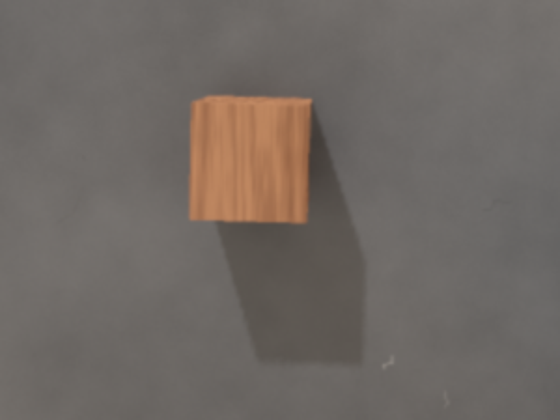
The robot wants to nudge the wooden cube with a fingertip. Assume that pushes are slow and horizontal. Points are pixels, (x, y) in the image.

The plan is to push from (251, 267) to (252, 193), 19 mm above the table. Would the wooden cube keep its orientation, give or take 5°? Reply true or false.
true
